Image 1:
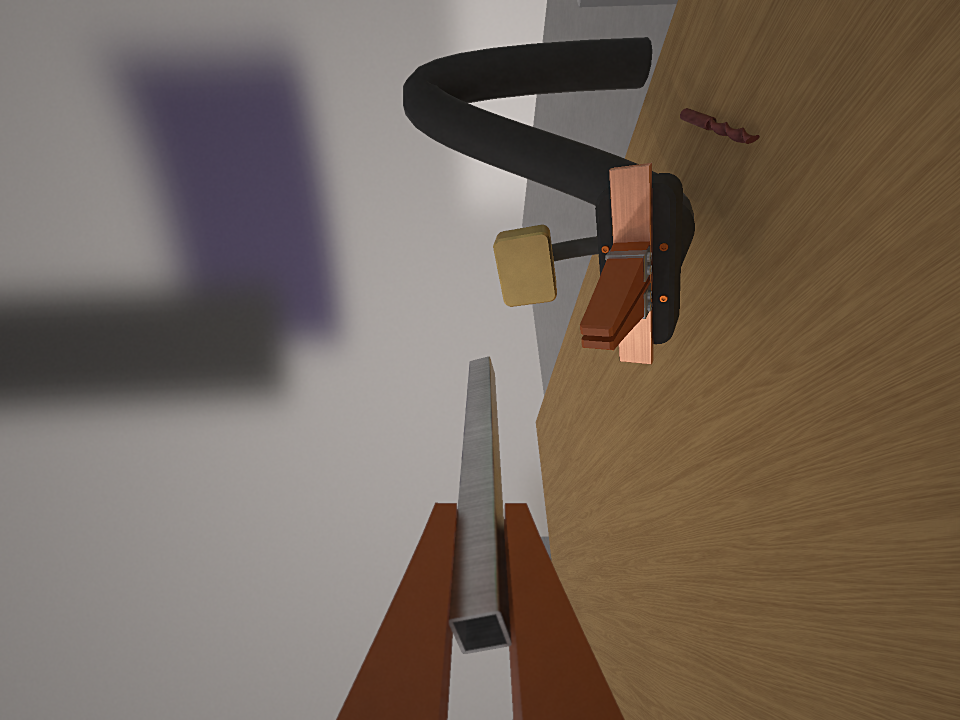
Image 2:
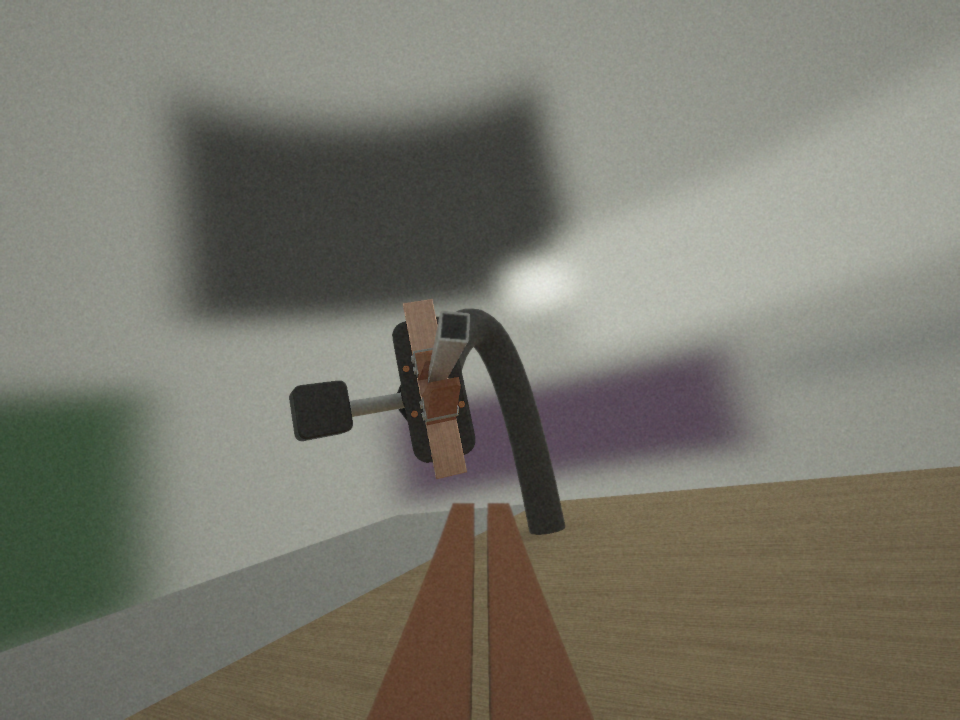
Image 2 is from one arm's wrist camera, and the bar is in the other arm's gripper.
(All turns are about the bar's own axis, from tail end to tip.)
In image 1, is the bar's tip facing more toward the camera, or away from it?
Away

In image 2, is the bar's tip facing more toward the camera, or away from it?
Toward

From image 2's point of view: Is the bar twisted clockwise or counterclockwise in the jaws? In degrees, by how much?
16 deg clockwise

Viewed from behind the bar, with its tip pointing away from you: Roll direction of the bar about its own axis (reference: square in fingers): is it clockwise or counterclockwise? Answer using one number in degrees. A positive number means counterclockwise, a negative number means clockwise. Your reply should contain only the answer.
16
